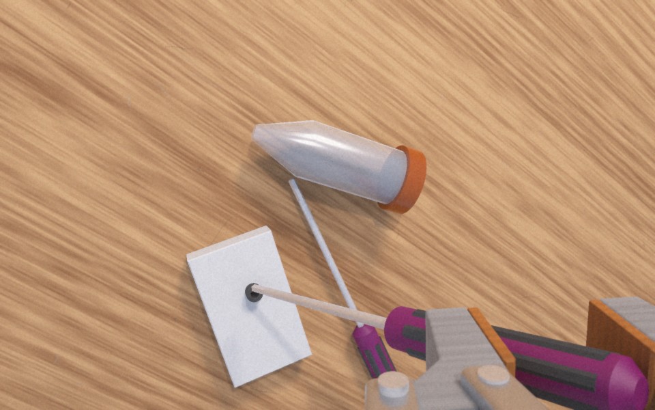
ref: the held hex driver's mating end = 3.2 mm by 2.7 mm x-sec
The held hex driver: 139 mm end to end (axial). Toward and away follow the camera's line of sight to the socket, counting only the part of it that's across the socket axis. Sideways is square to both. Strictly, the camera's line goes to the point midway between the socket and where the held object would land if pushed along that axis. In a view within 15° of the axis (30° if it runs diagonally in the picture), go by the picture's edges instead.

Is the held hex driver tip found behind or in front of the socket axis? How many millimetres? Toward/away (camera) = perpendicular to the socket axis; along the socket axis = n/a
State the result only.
in front, 8.1 mm
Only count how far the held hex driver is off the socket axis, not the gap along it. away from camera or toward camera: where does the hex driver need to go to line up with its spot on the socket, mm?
away from camera, 8.1 mm
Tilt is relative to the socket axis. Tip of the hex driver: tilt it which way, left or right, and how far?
21° to the right
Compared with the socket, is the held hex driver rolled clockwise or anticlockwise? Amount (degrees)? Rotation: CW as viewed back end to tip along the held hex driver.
Hard to tell from this view: probably between 27 deg clockwise and 6 deg anticlockwise. A closer look or another angle would help.
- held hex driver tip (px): (254, 288)
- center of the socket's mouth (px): (254, 294)
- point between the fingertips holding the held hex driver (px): (530, 348)
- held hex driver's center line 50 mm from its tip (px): (330, 308)
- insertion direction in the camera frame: [-0.28, -0.14, 0.95]
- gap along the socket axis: 16.2 mm
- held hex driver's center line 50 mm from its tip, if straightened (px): (280, 337)
